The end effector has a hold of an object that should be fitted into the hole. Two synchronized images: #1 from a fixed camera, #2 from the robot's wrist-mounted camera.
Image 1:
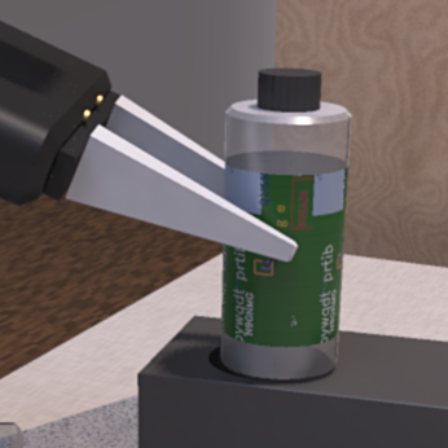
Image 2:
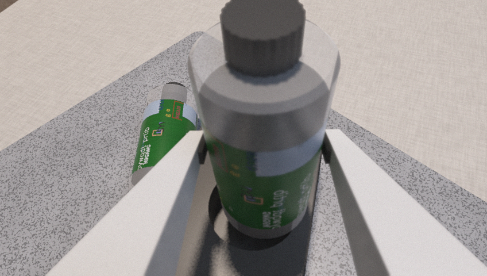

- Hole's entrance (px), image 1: (269, 358)
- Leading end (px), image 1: (278, 363)
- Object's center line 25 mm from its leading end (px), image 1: (281, 300)
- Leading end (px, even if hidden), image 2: (264, 198)
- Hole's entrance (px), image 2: (253, 204)
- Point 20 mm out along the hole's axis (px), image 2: (251, 186)
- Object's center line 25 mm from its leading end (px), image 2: (263, 174)
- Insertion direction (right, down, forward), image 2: [0.06, 0.59, 0.80]
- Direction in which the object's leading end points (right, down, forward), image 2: [0.06, 0.59, 0.80]
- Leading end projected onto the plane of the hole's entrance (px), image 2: (264, 198)
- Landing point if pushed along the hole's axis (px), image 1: (278, 364)

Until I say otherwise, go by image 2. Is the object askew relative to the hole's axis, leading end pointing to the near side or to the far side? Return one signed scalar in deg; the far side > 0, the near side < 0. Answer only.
0

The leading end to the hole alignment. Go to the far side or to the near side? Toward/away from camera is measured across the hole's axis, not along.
Near side

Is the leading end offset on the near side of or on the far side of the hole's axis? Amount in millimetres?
3.5 mm to the far side

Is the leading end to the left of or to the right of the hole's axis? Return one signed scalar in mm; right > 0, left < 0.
5.8

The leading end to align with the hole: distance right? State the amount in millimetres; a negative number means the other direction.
-5.8
